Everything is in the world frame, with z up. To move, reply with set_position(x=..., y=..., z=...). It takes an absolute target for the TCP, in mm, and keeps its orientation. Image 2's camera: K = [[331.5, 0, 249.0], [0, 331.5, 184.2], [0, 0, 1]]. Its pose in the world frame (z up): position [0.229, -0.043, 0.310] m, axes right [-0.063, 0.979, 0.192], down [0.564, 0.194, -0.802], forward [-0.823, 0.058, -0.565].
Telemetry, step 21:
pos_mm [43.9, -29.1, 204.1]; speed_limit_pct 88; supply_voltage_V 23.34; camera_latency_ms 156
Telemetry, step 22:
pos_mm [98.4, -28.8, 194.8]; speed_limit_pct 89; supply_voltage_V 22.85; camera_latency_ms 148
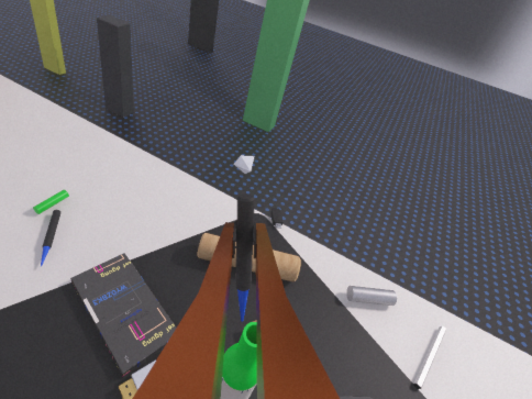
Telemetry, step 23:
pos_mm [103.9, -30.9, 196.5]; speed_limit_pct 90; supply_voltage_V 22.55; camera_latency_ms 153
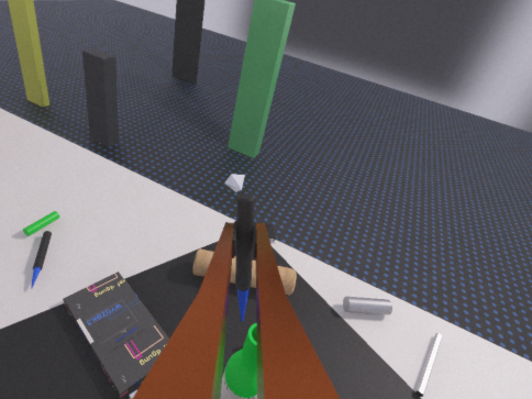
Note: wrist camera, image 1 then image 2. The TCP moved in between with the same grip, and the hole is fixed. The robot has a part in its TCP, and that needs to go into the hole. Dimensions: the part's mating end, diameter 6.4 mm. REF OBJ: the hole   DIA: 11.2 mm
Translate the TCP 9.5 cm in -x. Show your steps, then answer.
Now at [103.9, -30.9, 196.5]
Move by [-95.0, 0.0, 0.0]
x: 103.9 - 95.0 = 8.9
y: -30.9 + 0.0 = -30.9
z: 196.5 + 0.0 = 196.5
So: set_position(x=8.9, y=-30.9, z=196.5)
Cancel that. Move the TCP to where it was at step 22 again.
set_position(x=98.4, y=-28.8, z=194.8)
